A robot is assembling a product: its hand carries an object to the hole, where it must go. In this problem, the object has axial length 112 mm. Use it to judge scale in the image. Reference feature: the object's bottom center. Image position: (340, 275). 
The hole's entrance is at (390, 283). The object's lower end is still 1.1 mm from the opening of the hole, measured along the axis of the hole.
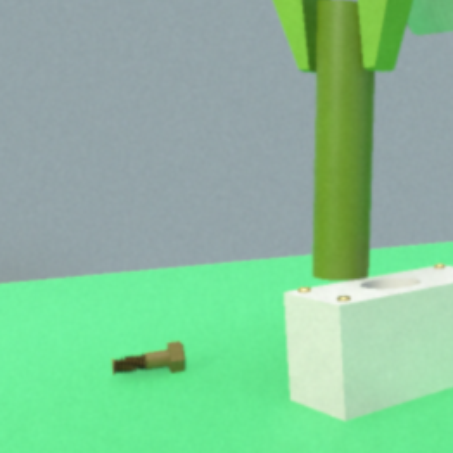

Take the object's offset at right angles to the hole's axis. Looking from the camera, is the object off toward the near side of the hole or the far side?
Far side
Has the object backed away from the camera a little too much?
Yes
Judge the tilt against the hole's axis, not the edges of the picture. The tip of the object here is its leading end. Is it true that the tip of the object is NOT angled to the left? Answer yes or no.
no
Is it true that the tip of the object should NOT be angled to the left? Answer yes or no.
yes
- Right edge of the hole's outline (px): (421, 281)
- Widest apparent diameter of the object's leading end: 57 px
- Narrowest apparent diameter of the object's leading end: 11 px
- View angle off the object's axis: 78 deg
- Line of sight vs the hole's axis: 80 deg
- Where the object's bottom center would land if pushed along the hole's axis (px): (341, 278)
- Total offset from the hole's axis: 28.3 mm
